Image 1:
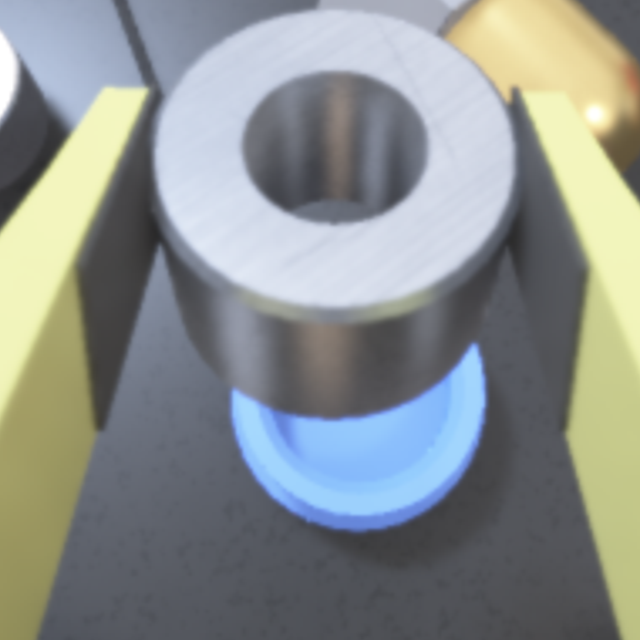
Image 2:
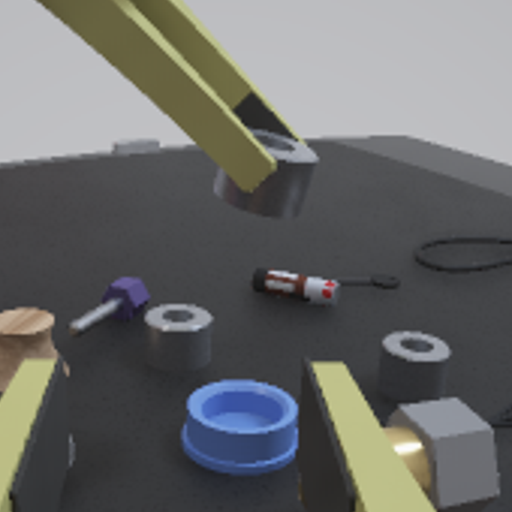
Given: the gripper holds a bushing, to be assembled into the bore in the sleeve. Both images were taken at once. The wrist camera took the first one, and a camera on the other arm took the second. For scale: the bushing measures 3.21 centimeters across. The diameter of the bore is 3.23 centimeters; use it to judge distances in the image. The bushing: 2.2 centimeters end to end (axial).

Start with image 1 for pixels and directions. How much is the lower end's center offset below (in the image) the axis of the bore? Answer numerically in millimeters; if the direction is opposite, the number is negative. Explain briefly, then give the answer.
Lower end at (333, 266), bore at (360, 383)
Gap along the axis ≈ 80.5 mm
Pushed straight in, it lands at (333, 385)
Its miss has a component of 2.1 px down in the image
Scale that way ≈ 5.86 px/mm
Offset = 2.1 / 5.86 = 0.4 mm
Answer: 0.4
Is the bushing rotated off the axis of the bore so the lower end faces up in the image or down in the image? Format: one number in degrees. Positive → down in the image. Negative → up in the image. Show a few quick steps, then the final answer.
Lower end at (333, 266)
20 mm back along its center line: (335, 155)
If it were straight, that would be at (334, 204)
The difference has a component of 51.3 px up in the image
At about 11.15 px/mm, that's 51.3 / 11.15 = 4.6 mm
Its top leans asin(4.6 / 20) = 13° that way, so its lower end points down in the image
Answer: 13
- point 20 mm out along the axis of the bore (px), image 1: (364, 364)
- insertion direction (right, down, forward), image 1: [-0.03, 0.38, 0.92]
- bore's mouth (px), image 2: (242, 405)
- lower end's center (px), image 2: (257, 199)
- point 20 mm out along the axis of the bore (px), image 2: (245, 358)
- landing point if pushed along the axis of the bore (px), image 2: (246, 399)
